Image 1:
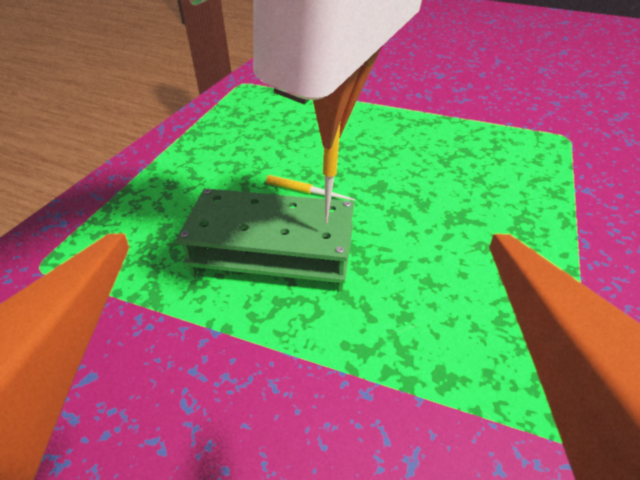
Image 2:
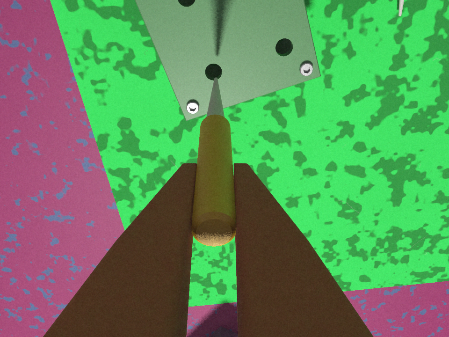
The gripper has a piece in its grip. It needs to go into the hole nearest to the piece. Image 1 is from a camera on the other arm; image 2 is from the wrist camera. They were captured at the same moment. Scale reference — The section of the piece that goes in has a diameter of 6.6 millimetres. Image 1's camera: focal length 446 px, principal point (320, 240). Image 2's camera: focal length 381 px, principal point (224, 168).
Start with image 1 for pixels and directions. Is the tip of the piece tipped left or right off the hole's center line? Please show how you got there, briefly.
Tip at (326, 222)
50 mm back along its center line: (329, 165)
If it were straight, that would be at (326, 164)
The difference has a component of 3.3 px right
At about 1.56 px/mm, that's 3.3 / 1.56 = 2.1 mm
Its rear end leans asin(2.1 / 50) = 2° that way, so its tip points left
Final answer: Left
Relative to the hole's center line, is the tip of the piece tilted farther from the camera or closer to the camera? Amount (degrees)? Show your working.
If it were straight, the piece would be seen about 48° from end-on
It's seen about 47° from end-on
Its rear end leans 48 - 47 = 1° closer to the camera, so its tip points farther from the camera
Final answer: 1° farther
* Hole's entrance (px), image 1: (326, 235)
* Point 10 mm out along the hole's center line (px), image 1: (326, 225)
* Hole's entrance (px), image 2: (213, 72)
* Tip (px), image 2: (215, 79)
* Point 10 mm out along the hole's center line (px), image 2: (213, 78)
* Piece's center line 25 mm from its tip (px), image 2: (215, 103)
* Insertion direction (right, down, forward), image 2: [-0.01, -0.49, 0.87]
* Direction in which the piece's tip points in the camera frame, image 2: [-0.01, -0.53, 0.85]
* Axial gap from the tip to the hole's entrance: 11.9 mm
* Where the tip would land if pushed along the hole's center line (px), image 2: (216, 70)
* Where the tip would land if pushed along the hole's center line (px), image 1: (326, 234)
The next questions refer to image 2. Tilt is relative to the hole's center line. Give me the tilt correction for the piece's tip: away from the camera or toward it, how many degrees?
Away from the camera, 3°
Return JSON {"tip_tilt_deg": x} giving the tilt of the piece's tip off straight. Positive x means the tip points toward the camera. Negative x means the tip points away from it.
{"tip_tilt_deg": 3}
